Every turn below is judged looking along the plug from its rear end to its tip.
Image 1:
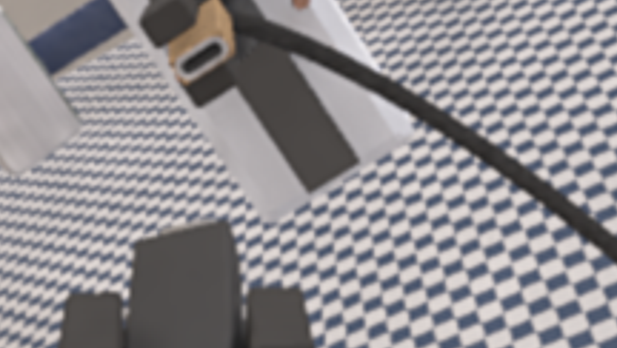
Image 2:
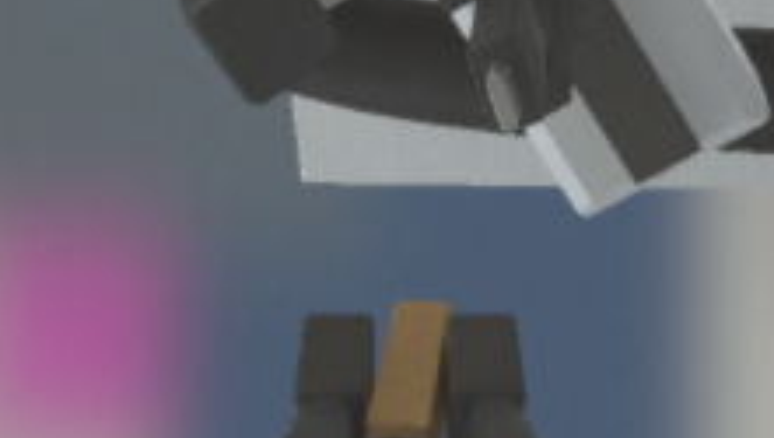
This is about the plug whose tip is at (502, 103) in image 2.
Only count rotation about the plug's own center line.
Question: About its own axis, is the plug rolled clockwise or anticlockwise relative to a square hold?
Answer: Anticlockwise
